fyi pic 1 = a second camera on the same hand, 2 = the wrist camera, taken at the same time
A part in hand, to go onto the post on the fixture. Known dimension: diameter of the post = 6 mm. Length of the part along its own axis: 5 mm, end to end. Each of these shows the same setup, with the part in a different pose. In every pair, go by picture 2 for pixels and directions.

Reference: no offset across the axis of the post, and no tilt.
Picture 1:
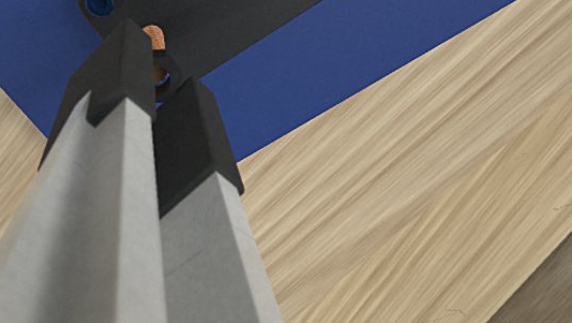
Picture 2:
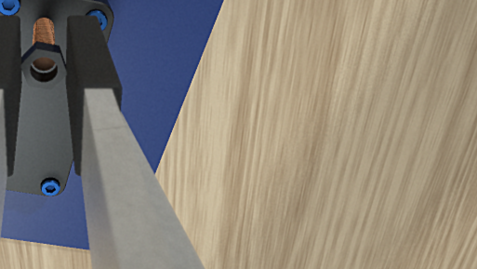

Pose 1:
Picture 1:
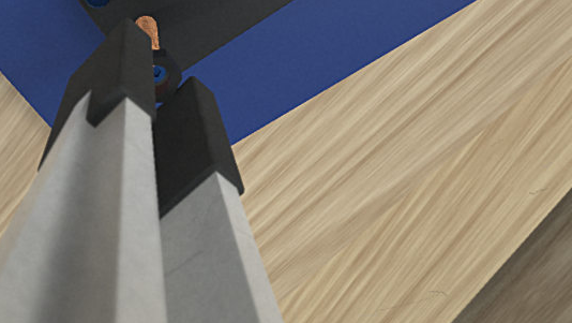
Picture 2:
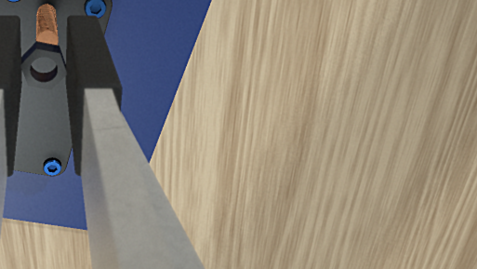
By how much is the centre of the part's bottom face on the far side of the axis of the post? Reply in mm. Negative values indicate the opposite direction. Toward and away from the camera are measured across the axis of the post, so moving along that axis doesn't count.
1

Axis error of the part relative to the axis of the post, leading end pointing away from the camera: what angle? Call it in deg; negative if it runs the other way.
0

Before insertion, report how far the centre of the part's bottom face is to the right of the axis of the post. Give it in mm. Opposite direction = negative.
-1

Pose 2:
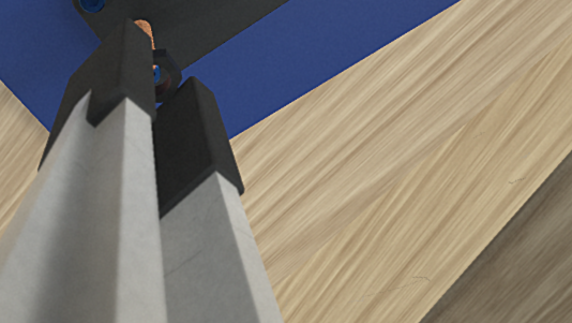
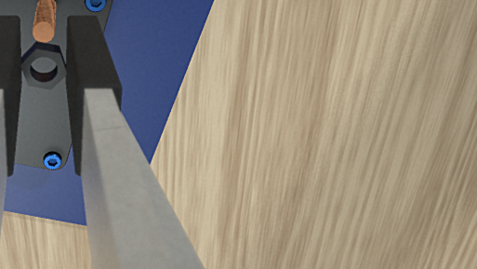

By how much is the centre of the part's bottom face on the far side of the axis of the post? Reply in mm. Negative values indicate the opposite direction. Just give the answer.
3

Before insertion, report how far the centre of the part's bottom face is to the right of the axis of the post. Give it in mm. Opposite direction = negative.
1

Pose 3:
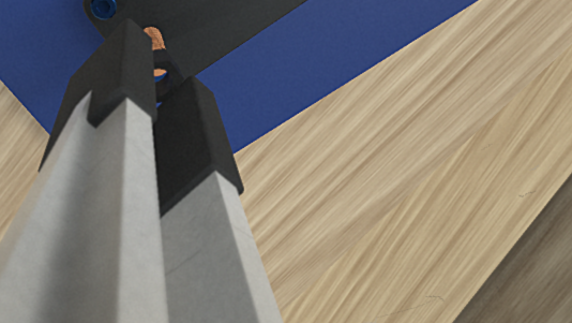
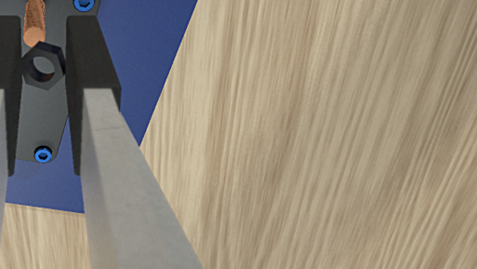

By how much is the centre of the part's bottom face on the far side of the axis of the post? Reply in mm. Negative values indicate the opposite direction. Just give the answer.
1

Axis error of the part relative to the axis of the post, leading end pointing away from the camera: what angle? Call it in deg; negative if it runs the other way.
4

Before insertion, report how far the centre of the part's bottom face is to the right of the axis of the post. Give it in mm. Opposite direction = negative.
3

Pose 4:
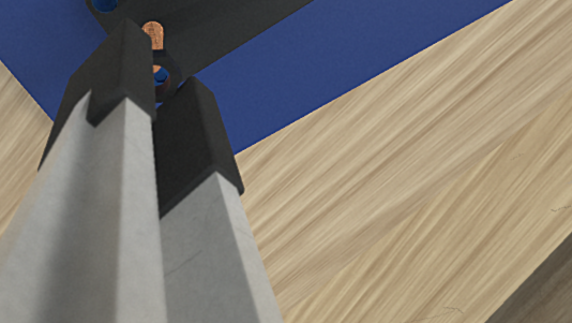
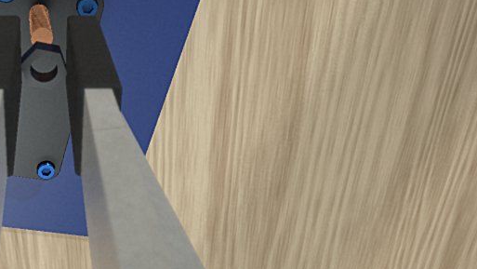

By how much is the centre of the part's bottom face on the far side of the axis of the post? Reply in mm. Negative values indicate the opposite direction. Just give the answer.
2

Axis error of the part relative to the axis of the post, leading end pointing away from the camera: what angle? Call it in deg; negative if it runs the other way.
-2
